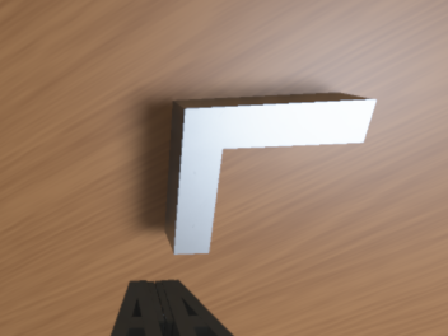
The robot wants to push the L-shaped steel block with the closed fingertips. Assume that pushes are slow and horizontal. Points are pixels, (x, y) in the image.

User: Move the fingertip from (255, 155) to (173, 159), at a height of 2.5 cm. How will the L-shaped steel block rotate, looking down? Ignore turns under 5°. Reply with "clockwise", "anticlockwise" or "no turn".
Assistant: no turn
